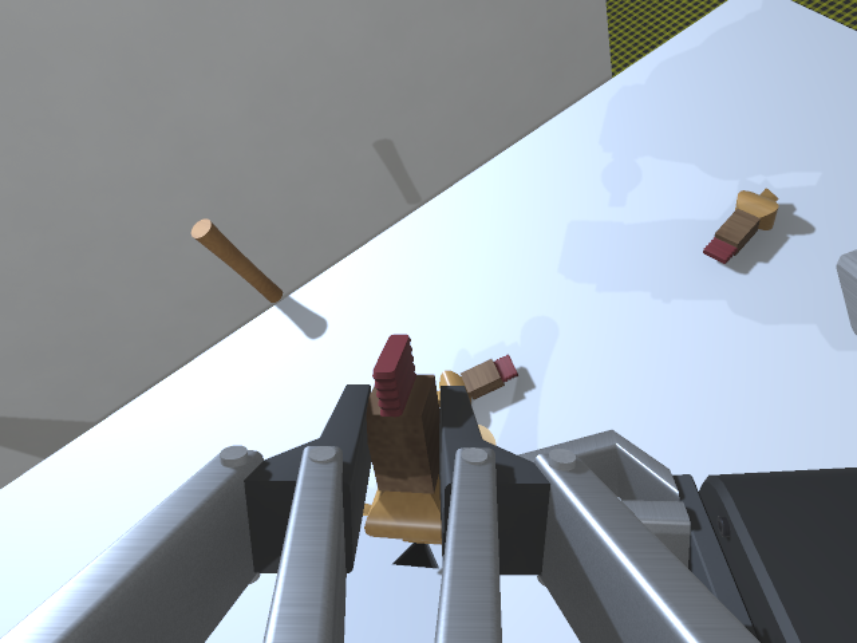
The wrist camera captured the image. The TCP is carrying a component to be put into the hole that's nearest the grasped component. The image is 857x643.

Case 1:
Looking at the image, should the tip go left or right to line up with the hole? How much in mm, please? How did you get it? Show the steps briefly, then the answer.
Tip at (425, 534), hole at (418, 554)
Gap along the axis ≈ 7.5 mm
Pushed straight in, it lands at (428, 554)
Its miss has a component of 9.9 px right
Scale that way ≈ 3.8 px/mm
Offset = 9.9 / 3.8 = 2.6 mm
Answer: 2.6 mm left

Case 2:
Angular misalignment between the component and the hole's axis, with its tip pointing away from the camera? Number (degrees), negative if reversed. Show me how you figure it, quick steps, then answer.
If it were straight, the component would be seen about 41° from end-on
It's seen about 41° from end-on
Its back end leans 41 - 41 = 0°
Answer: 0

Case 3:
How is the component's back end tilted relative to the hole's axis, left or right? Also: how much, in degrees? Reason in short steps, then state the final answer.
Tip at (425, 534)
50 mm back along its center line: (395, 374)
If it were straight, that would be at (399, 373)
The difference has a component of 3.9 px left
At about 4.66 px/mm, that's 3.9 / 4.66 = 0.8 mm
Its back end leans asin(0.8 / 50) = 1° that way, so its tip points right
Answer: 1 deg left

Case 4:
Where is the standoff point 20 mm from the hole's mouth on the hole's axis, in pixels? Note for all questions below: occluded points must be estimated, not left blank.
(408, 500)

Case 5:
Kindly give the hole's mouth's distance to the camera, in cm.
16.3 cm

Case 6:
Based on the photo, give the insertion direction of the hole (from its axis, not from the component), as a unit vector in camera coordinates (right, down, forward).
[0.11, 0.87, 0.48]

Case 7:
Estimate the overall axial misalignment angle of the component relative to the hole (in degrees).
1
